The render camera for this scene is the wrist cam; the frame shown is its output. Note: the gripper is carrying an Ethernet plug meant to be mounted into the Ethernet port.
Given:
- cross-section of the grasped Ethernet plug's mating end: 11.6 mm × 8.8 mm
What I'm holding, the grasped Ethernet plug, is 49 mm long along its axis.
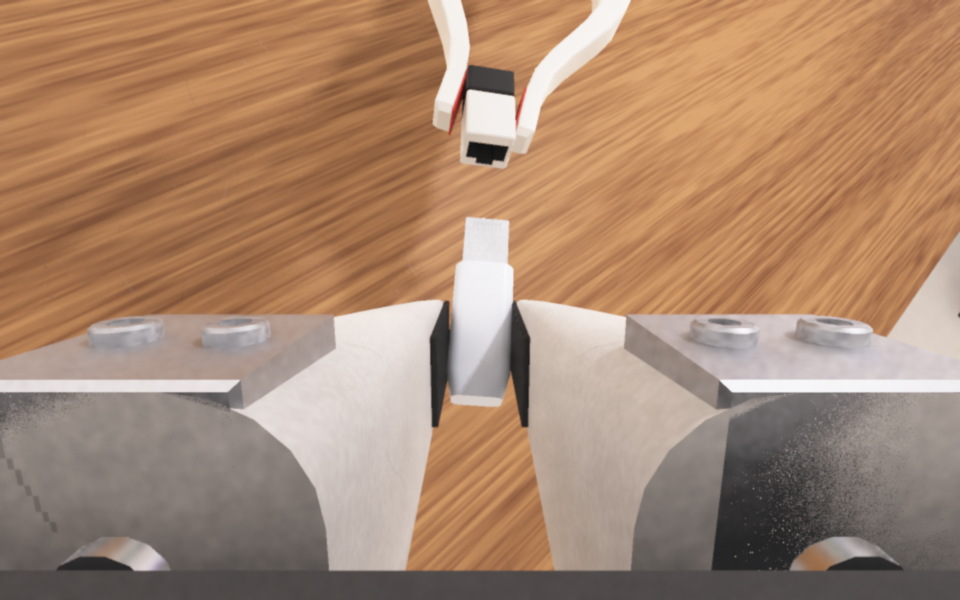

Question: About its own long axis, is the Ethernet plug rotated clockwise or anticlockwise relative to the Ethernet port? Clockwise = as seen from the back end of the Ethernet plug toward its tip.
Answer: anticlockwise
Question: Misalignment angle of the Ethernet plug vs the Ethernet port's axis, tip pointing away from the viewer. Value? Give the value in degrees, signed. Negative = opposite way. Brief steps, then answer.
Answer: If it were straight, the Ethernet plug would be seen about 58° from end-on
It's seen about 54° from end-on
Its back end leans 58 - 54 = 4° toward the viewer, so its tip points away from the viewer
So: 4
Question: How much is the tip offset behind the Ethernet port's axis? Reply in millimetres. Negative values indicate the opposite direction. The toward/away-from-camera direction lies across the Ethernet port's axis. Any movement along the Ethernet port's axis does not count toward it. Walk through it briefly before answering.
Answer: Tip at (486, 225), Ethernet port at (486, 151)
Gap along the axis ≈ 25.8 mm
Pushed straight in, it lands at (487, 151)
Its miss has a component of 0.1 px toward the viewer
Scale that way ≈ 2.29 px/mm
Offset = 0.1 / 2.29 = 0.0 mm
So: 0.0
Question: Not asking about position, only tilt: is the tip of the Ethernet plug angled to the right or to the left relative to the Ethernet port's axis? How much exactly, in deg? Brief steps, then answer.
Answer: Tip at (486, 225)
30 mm back along its center line: (480, 324)
If it were straight, that would be at (486, 327)
The difference has a component of 5.2 px to the left
At about 3.99 px/mm, that's 5.2 / 3.99 = 1.3 mm
Its back end leans asin(1.3 / 30) = 2° that way, so its tip points to the right
So: right, 2°
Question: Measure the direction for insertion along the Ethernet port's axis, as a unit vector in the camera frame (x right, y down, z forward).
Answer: [0.01, -0.93, 0.38]
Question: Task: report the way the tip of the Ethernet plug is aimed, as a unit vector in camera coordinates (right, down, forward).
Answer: [0.06, -0.90, 0.44]
